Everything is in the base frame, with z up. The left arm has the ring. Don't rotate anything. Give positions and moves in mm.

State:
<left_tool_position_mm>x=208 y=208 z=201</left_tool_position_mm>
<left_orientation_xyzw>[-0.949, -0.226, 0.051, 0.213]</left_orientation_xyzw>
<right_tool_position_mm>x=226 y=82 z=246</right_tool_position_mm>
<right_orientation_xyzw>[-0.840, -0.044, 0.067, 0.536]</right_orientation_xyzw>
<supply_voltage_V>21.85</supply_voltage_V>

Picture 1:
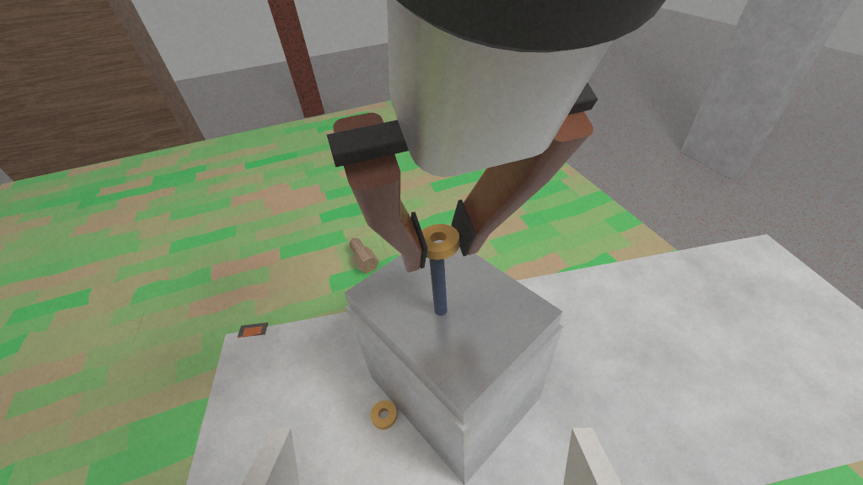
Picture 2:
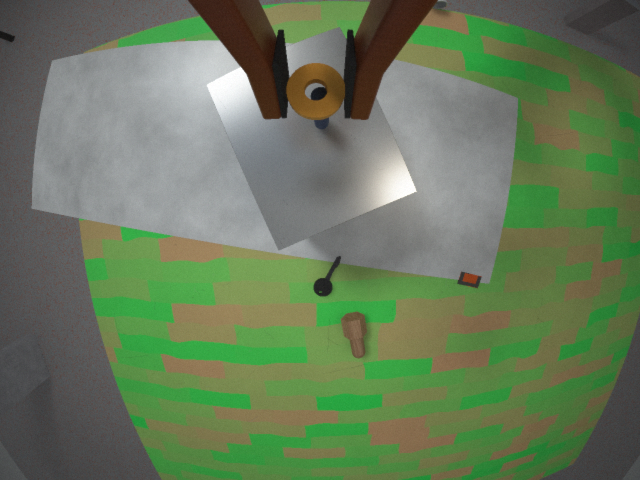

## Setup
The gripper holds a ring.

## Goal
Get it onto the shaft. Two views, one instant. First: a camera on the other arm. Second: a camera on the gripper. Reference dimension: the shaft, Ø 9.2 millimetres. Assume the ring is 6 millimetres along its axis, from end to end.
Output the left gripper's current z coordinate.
201 mm
